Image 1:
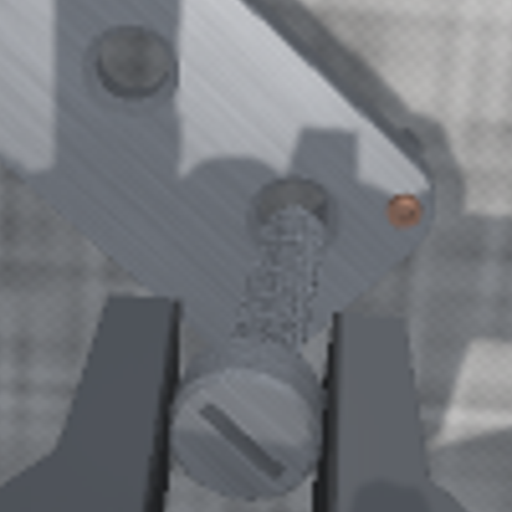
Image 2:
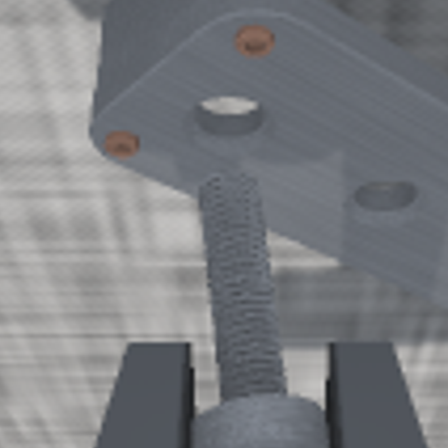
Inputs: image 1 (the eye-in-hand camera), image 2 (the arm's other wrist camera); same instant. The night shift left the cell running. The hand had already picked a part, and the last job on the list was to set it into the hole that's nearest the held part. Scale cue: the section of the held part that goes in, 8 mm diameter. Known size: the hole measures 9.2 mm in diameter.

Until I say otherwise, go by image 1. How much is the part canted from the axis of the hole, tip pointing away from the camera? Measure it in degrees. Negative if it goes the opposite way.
-2
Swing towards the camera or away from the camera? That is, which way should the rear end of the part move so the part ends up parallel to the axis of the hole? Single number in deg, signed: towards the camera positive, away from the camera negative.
2
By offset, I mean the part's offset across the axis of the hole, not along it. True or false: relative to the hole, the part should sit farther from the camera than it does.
True
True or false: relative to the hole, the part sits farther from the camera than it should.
False
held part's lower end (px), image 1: (294, 234)
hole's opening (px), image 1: (293, 220)
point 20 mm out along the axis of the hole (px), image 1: (290, 306)
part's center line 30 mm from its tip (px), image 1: (255, 387)
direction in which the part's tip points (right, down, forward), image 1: [0.10, -0.29, 0.95]
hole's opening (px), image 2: (229, 127)
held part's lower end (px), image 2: (228, 187)
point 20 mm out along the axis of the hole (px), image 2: (226, 262)
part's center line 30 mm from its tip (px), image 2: (255, 403)
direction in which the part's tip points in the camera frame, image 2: [-0.12, -0.83, 0.54]
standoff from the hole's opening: 8 mm
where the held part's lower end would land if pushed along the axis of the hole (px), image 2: (229, 138)
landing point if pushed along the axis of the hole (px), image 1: (295, 204)
